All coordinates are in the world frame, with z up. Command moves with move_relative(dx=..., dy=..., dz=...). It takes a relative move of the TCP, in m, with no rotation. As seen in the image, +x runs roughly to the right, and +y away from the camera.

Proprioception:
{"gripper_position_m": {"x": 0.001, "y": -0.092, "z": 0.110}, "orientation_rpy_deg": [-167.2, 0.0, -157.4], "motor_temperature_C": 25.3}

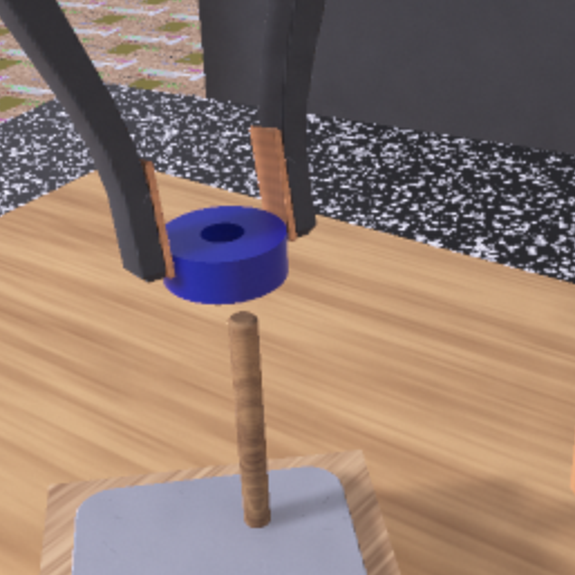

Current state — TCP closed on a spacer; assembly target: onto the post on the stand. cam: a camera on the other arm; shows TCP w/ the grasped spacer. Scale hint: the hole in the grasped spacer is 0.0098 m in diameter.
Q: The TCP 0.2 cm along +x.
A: move_relative(dx=0.002, dy=0.000, dz=0.000)
